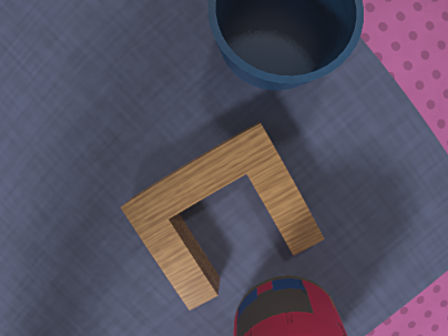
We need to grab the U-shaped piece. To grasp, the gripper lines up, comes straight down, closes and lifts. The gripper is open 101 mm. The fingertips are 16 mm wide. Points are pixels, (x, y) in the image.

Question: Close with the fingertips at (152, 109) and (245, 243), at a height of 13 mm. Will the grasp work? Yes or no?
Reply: Yes
